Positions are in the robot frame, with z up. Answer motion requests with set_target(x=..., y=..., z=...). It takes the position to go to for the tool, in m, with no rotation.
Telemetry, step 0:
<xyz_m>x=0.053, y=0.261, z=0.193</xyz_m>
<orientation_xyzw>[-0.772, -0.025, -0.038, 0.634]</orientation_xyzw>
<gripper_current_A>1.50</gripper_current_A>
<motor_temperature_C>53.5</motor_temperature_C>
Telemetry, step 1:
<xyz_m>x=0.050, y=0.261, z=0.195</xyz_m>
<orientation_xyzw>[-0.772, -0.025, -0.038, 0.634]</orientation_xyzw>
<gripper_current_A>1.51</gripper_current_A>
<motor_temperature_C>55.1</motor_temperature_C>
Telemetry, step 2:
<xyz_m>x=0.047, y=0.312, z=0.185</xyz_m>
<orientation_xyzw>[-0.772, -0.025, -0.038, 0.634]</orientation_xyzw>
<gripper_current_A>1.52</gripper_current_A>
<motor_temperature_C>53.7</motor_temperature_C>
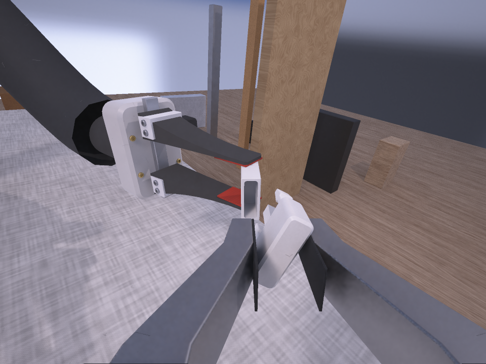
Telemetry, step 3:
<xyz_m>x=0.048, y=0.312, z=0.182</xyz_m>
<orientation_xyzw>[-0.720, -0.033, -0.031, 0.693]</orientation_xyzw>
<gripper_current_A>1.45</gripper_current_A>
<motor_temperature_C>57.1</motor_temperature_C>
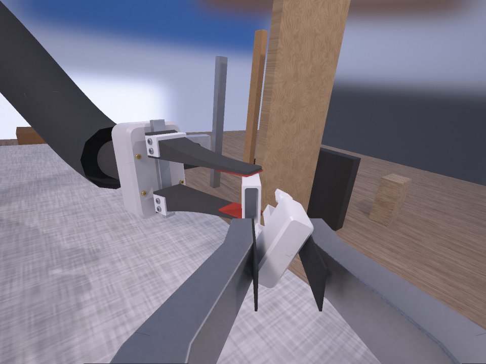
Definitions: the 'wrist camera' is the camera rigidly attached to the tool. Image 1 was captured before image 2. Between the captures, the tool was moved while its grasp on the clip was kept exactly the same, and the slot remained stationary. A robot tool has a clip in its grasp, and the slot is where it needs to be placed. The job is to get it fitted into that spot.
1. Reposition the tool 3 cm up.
set_target(x=0.048, y=0.312, z=0.212)
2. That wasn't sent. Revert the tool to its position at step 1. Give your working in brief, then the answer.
Now at x=0.048, y=0.312, z=0.182
Move by x=0.002, y=-0.051, z=0.013
x: 0.048 + 0.002 = 0.050
y: 0.312 - 0.051 = 0.261
z: 0.182 + 0.013 = 0.195
=> set_target(x=0.050, y=0.261, z=0.195)
